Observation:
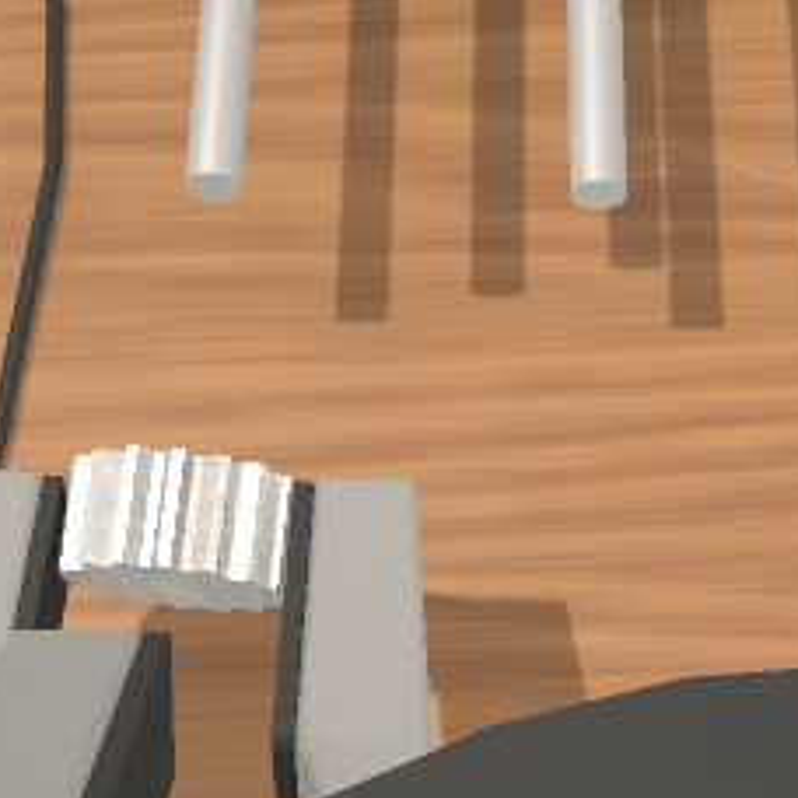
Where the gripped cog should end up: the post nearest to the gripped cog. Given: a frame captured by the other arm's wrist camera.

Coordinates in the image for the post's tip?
(213, 187)
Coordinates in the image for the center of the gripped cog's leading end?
(187, 477)
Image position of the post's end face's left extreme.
(184, 184)
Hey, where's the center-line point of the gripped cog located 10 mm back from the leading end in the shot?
(173, 584)
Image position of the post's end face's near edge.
(214, 172)
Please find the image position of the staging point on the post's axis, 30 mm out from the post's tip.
(190, 459)
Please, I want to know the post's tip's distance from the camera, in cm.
19.7 cm
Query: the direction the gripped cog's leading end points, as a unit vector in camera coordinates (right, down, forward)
[0.09, -0.95, 0.31]
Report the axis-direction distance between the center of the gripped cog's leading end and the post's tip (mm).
33
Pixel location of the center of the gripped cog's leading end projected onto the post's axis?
(187, 489)
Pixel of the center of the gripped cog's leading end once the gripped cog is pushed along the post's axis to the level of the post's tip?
(213, 173)
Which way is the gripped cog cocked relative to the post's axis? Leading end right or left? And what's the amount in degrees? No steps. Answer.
2.7 degrees right
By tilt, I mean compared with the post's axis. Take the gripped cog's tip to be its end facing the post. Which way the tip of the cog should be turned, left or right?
It should be turned to the left.
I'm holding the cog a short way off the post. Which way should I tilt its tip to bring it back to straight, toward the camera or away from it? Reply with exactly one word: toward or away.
away
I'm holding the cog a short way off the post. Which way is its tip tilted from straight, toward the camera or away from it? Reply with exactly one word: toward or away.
toward
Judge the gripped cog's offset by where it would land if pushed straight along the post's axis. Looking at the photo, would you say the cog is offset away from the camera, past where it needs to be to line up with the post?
No
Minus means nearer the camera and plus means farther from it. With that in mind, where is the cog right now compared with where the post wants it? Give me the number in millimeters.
-3 mm
